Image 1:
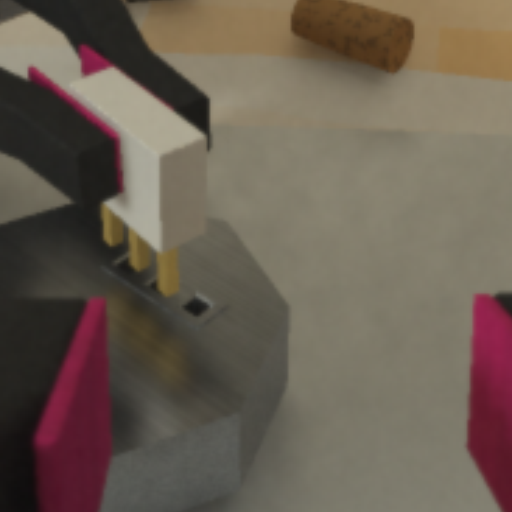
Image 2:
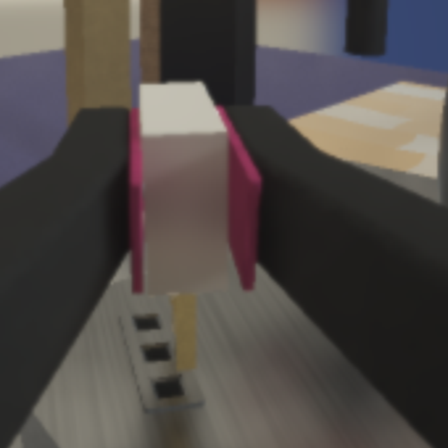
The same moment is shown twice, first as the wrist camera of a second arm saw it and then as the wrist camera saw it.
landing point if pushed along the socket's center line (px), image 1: (142, 286)
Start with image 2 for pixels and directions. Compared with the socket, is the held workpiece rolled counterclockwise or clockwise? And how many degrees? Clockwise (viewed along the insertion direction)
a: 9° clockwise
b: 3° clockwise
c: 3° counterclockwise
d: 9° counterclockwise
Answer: a
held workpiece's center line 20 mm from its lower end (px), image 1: (137, 202)
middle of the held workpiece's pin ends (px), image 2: (181, 329)
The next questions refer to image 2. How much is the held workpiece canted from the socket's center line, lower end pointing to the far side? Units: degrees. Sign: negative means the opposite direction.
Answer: -1
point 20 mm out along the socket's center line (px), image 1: (158, 222)
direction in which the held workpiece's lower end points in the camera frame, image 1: [-0.01, 0.77, 0.64]
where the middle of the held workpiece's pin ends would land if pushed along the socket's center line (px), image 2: (181, 357)
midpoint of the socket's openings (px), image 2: (157, 352)
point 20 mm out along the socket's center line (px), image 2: (158, 271)
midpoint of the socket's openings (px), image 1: (162, 282)
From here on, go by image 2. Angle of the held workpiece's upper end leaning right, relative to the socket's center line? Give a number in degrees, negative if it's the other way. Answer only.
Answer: -2
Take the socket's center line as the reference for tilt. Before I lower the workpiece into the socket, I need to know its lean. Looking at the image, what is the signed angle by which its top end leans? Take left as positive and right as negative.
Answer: 2°
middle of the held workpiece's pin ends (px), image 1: (140, 264)
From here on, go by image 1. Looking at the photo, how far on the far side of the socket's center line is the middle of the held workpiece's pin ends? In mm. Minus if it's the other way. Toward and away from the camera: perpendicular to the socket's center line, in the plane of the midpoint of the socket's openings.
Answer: -1
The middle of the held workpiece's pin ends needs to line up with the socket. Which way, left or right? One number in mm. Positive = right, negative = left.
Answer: 5
